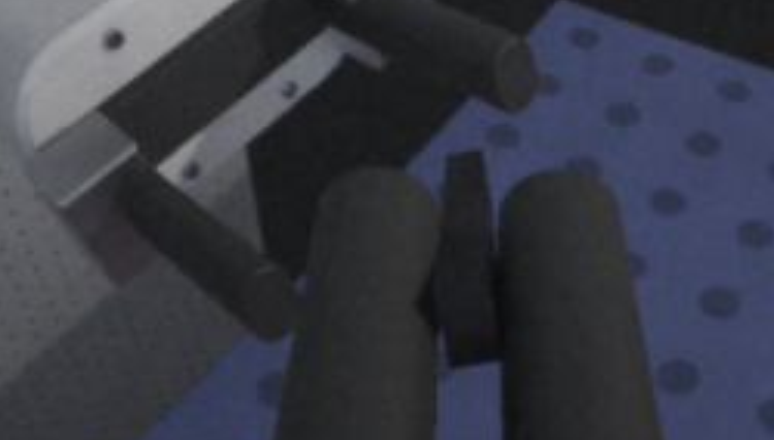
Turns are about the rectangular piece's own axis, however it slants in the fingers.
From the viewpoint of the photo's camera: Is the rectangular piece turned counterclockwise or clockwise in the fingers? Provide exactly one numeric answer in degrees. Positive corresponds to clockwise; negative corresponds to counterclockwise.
-10.9
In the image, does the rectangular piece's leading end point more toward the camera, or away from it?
Away
